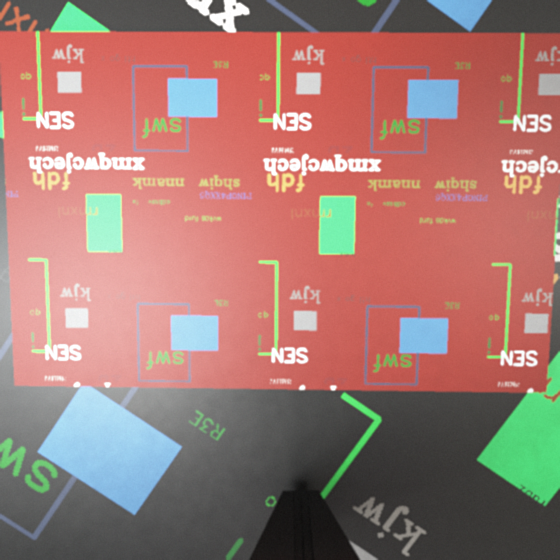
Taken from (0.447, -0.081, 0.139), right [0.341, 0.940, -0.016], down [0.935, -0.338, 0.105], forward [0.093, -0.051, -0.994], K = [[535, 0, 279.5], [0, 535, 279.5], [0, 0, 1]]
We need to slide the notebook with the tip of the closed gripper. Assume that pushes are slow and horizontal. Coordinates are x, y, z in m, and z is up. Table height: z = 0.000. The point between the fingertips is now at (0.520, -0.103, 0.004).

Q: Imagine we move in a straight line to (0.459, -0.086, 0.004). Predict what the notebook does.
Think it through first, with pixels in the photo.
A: The push goes from (301, 513) to (284, 276).
In the photo, it goes mostly up.
The center of mass is at (280, 217).
The push's line passes through the center of mass.
Pushing up, through the center of mass, slides it with almost no turn.
Answer: It slides along with almost no turn.

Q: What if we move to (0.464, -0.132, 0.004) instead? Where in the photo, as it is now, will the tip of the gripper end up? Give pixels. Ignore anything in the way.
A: (122, 352)

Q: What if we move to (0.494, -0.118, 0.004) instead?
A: (213, 442)

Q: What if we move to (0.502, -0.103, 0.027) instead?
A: (275, 494)

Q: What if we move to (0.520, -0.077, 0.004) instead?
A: (394, 480)
